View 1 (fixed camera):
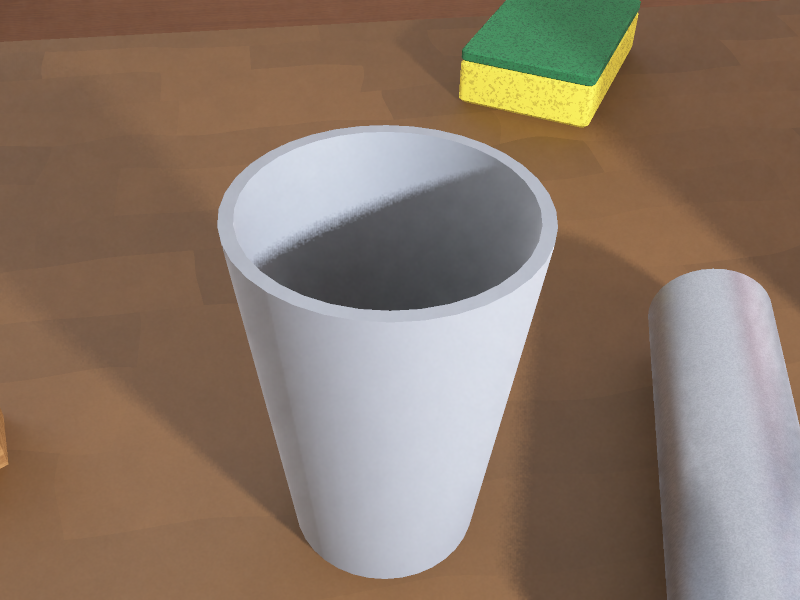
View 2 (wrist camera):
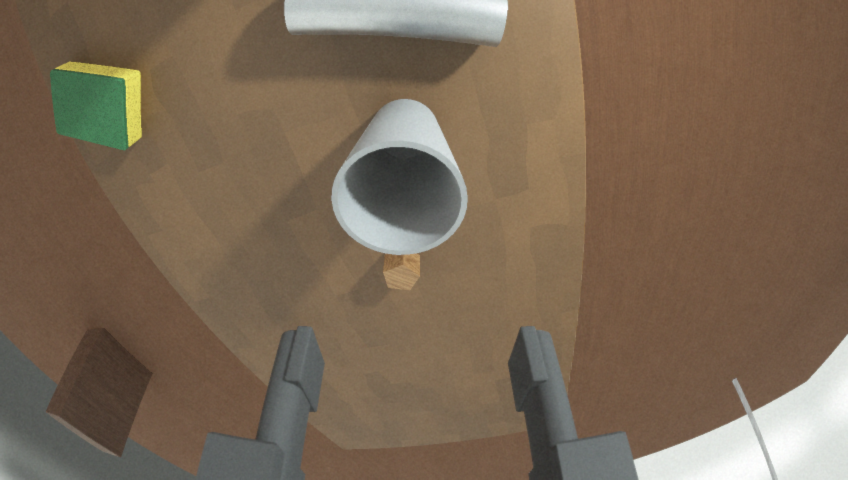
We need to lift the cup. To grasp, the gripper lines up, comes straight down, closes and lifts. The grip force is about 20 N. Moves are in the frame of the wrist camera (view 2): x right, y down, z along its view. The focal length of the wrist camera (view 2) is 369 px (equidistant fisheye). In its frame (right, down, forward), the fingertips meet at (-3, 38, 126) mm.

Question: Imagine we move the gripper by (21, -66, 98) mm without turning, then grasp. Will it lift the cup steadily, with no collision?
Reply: Yes

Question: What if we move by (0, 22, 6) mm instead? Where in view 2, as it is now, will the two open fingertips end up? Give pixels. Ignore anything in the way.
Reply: (326, 393) and (506, 393)

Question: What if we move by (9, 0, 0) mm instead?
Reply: (342, 347) and (536, 344)
